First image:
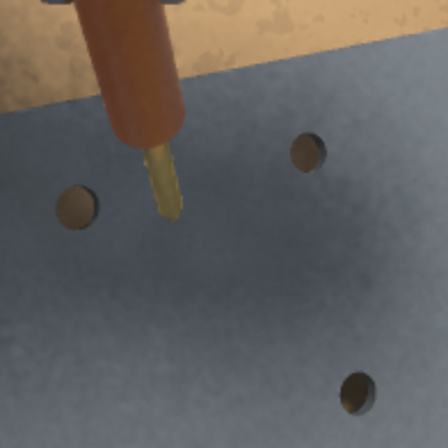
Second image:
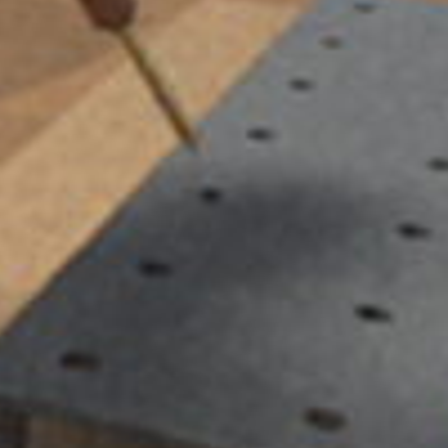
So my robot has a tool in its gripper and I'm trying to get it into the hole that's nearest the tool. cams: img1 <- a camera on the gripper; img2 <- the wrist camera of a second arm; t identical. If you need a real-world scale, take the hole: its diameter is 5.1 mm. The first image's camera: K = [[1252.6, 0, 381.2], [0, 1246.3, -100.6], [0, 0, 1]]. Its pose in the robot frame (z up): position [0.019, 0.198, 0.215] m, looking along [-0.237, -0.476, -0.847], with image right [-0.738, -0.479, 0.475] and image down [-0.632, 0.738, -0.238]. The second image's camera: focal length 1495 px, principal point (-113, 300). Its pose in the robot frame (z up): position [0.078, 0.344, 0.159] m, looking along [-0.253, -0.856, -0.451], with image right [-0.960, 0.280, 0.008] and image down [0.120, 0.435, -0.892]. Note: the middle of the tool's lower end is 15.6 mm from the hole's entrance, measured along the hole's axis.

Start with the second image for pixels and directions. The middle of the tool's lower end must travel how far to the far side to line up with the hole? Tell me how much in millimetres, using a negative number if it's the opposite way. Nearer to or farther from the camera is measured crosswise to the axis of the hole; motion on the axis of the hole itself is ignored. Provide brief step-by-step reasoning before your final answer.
The second image: tip at (199, 155), hole at (154, 268)
The first image: tip at (174, 221), hole at (77, 207)
Let g be the gap along the axis, d the offset away from the second image's camera, and s the offset to the right in the second image
s ≈ 4.5 mm
In the second image it looks 16.0 mm out along the axis: 0.91 g + 0.42 d = 16.0
In the first image it looks 9.9 mm out along the axis: 0.26 g + 0.9 d + 0.36 s = 9.9
Solving: g = 15.4 mm, d = 4.8 mm
Final answer: -4.8
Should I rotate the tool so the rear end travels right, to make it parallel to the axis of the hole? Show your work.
Tip at (199, 155)
20 mm back along its center line: (131, 40)
If it were straight, that would be at (215, 13)
The difference has a component of 80.2 px left
At about 7.7 px/mm, that's 80.2 / 7.7 = 10.4 mm
Its rear end leans asin(10.4 / 20) = 31° that way, so its tip points right
Final answer: Yes
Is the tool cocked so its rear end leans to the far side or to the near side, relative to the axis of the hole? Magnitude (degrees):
13 deg to the near side
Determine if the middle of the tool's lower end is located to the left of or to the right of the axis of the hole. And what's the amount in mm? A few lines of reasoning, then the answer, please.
Tip at (199, 155), hole at (154, 268)
Gap along the axis ≈ 15.6 mm
Pushed straight in, it lands at (188, 257)
Its miss has a component of 32.6 px right
Scale that way ≈ 7.19 px/mm
Offset = 32.6 / 7.19 = 4.5 mm
Final answer: 4.5 mm right
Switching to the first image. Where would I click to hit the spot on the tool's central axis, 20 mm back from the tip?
(152, 136)
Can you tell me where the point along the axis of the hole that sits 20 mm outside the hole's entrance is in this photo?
(130, 201)
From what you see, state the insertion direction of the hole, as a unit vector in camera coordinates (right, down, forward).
[-0.48, 0.24, 0.85]
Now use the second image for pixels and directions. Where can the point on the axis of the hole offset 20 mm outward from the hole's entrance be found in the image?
(167, 134)
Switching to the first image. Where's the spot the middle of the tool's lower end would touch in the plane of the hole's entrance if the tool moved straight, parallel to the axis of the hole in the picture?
(129, 223)
